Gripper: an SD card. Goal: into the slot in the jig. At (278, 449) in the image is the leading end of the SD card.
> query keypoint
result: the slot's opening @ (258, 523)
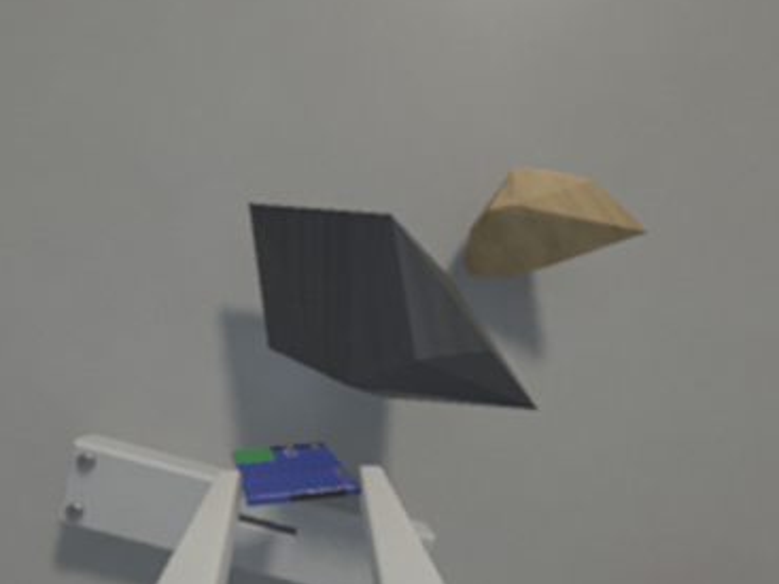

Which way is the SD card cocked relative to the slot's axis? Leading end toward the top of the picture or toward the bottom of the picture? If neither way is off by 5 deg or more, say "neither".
Up
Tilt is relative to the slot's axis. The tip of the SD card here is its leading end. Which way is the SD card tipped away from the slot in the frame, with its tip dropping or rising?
rising
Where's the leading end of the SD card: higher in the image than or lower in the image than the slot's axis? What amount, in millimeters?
Higher, 27.7 mm
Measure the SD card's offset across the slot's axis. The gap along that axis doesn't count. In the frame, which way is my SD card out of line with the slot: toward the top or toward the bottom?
top
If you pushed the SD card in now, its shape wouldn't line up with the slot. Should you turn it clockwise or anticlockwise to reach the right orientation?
Turn it clockwise.
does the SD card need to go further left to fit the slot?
yes
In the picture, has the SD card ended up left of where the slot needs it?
No
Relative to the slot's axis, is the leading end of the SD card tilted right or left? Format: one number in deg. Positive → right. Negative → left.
-12
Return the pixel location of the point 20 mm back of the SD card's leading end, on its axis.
(293, 476)
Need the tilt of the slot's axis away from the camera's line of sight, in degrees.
17 deg
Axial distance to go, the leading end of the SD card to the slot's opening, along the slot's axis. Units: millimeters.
25.6 mm
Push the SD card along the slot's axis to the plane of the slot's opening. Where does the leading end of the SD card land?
(281, 437)
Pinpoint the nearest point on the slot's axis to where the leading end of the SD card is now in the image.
(251, 550)
